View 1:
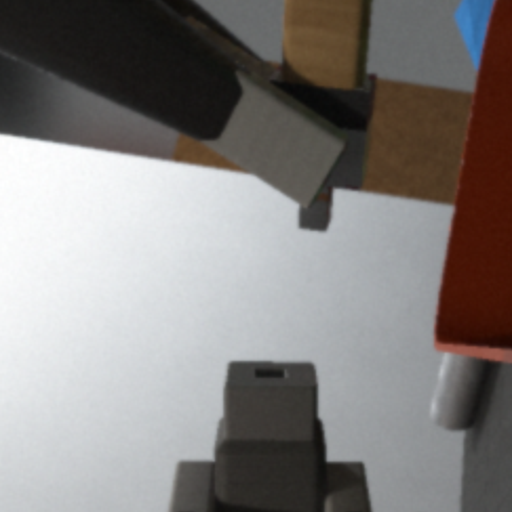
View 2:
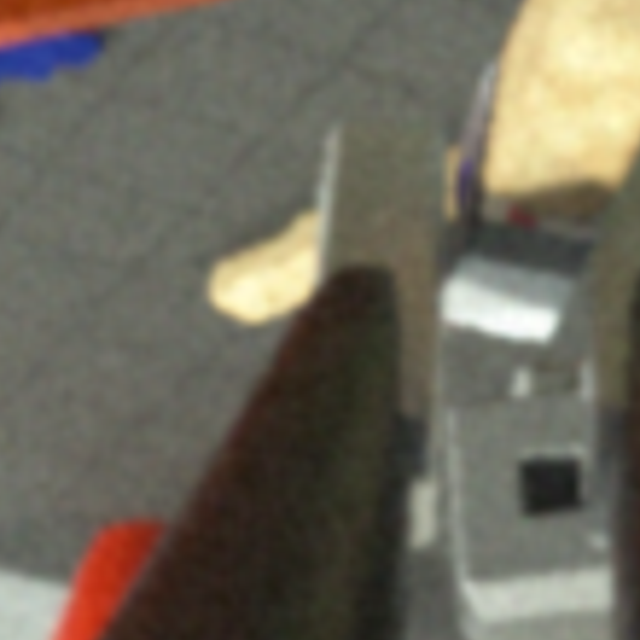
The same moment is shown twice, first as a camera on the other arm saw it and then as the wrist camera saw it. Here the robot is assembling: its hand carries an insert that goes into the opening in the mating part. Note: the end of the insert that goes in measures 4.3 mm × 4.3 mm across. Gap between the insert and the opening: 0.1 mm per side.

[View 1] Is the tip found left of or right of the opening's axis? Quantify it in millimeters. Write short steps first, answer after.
Tip at [314, 224], opening at [270, 373]
Gap along the axis ≈ 22.1 mm
Pushed straight in, it lands at [311, 370]
Its miss has a component of 40.5 px right
Scale that way ≈ 6.44 px/mm
Offset = 40.5 / 6.44 = 6.3 mm
Answer: Right, 6.3 mm
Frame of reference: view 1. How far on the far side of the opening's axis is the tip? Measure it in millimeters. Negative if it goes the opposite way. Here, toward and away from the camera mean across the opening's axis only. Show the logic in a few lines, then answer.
View 1: tip at [314, 224], opening at [270, 373]
View 2: tip at [476, 284], opening at [551, 482]
Let g be the gap along the axis, d the offset away from view 1's camera, and s the offset to the right in view 1
s ≈ 6.3 mm
In view 1 it looks 21.8 mm out along the axis: 0.96 g + 0.28 d - 0.01 s = 21.8
In view 2 it looks -0.4 mm across the axis (right is positive): -0.97 d + 0.24 s = -0.4
Solving: g = 22.2 mm, d = 2.0 mm
Answer: 2.0
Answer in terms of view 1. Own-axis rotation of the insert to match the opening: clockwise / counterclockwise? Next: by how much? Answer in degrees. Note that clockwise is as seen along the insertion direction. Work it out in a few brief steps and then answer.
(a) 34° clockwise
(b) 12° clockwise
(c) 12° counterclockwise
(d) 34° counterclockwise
Across its tip, its midline runs from [300, 222] to [329, 226]
Matched to the opening, that would run from [299, 223] to [329, 224]
So it's rolled about 12° clockwise
Answer: c
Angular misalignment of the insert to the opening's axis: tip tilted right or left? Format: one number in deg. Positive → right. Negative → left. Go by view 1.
-2
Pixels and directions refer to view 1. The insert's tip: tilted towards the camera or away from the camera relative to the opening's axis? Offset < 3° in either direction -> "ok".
Away
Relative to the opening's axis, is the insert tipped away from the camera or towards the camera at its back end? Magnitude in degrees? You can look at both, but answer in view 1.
Towards, 20°
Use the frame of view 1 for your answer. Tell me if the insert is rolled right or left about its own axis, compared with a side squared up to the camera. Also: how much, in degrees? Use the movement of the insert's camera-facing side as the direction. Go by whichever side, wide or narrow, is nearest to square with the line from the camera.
Can't tell exactly from this view: probably between 30° left and 4° right. A closer look or another angle would help.
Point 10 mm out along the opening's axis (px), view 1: [271, 308]
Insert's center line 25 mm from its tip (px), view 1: [326, 40]
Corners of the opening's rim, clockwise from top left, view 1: [256, 368], [285, 369], [285, 377], [255, 377]
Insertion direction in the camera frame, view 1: [-0.02, 0.92, 0.40]
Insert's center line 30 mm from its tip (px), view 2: [597, 43]
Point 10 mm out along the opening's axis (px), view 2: [536, 436]
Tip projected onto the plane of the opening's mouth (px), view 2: [517, 402]
